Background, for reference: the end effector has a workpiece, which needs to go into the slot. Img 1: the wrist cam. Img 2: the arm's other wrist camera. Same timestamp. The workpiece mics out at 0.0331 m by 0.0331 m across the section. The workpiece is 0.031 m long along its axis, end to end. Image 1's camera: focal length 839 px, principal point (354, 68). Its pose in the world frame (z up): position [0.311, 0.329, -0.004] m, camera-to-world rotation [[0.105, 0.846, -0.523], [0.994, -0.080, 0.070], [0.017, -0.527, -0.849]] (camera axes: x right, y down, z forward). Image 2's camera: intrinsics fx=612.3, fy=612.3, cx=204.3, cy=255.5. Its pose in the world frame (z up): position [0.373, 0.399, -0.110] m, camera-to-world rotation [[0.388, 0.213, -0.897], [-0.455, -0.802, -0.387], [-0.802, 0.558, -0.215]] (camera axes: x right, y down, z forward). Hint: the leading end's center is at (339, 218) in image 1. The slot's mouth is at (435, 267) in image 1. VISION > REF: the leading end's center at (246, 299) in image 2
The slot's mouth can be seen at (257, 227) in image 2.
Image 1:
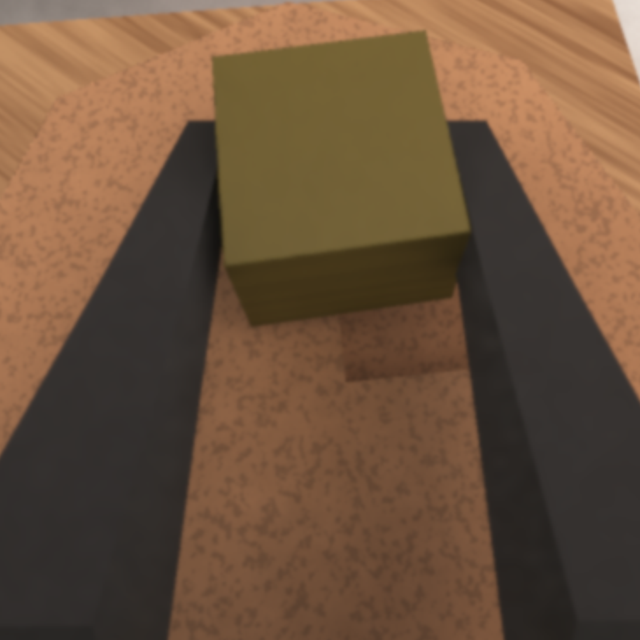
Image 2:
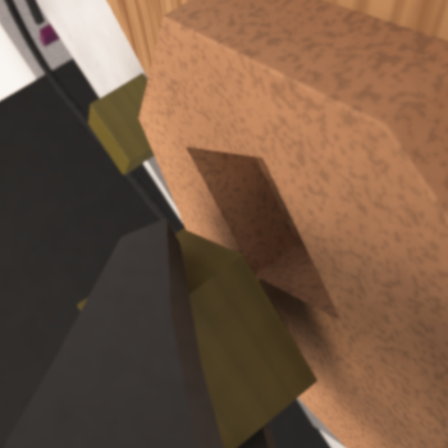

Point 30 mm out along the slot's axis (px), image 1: (455, 201)
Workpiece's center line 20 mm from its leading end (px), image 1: (335, 169)
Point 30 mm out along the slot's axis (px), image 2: (135, 312)
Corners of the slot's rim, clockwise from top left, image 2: (185, 146), (262, 157), (341, 321), (254, 275)
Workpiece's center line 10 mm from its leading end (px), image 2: (211, 326)
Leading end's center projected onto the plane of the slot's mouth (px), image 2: (271, 280)
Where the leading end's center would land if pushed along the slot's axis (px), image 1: (339, 233)
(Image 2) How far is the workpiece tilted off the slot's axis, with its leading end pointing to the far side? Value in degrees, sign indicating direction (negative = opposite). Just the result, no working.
-1.0
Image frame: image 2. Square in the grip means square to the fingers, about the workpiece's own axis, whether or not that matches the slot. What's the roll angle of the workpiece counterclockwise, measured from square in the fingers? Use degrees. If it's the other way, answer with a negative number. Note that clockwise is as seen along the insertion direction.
+7.5
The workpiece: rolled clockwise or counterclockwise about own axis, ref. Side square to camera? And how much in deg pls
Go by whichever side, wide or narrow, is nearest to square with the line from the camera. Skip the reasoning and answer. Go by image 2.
Clockwise, 27.4°
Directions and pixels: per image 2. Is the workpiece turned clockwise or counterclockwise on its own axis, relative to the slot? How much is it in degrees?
Counterclockwise, 2.0°
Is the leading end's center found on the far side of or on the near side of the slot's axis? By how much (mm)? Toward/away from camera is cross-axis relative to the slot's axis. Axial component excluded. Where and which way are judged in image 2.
Far side, 14.5 mm
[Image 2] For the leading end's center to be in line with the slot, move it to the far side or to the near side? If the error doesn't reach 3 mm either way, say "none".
Near side
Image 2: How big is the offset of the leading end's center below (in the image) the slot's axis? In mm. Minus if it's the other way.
+11.0
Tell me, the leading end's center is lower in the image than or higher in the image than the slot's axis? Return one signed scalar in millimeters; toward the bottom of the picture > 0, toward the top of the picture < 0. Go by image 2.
+11.0
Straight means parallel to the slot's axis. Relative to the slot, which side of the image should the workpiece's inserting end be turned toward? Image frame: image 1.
Left
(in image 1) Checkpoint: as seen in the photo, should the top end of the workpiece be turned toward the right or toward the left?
right
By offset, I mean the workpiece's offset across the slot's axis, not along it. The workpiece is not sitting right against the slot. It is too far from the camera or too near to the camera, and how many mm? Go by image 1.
Too far from the camera, by 3.5 mm.
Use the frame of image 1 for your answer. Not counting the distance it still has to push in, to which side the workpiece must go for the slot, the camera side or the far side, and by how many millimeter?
To the camera side, 3.5 mm.
